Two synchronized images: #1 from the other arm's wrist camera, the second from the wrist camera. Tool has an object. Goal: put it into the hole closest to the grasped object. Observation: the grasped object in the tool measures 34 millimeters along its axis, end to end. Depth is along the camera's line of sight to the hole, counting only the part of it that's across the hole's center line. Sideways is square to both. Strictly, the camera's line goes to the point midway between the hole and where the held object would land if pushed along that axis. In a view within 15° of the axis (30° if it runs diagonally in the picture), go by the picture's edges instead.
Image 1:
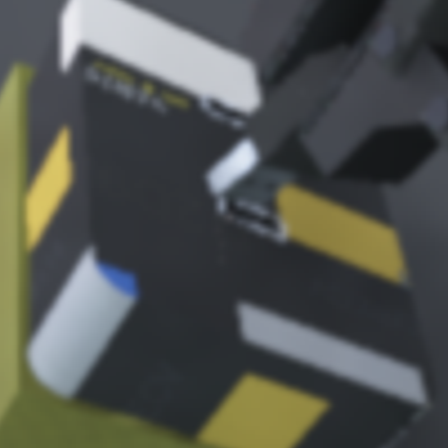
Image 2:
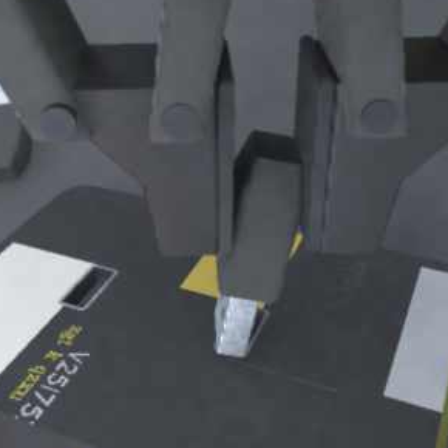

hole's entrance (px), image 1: (252, 216)
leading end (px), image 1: (234, 192)
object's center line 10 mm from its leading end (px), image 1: (273, 158)
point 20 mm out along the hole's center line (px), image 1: (313, 129)
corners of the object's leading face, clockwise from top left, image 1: (206, 175), (253, 186), (261, 208), (214, 197)
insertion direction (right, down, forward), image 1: [-0.49, 0.57, 0.66]
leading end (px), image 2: (228, 334)
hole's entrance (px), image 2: (242, 329)
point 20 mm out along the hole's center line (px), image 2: (244, 233)
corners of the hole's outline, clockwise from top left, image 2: (241, 305), (266, 312), (242, 355), (216, 347)
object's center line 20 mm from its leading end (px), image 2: (255, 229)
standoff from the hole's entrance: 0.29 cm
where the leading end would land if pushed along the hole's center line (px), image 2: (228, 347)
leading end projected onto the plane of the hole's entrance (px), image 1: (226, 204)

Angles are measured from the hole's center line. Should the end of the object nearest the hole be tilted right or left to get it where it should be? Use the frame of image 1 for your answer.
right

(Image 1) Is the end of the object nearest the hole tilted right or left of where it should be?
left

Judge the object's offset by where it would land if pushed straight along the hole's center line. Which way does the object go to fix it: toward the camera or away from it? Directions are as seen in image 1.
Away from the camera, 2.0 mm.

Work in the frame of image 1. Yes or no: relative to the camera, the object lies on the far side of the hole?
No

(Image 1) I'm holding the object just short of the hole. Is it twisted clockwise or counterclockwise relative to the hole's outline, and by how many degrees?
Counterclockwise, 23 degrees.

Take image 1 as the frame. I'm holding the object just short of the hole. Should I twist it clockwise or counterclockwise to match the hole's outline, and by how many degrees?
Clockwise, 23 degrees.

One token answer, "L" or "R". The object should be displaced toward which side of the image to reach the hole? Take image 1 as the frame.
R
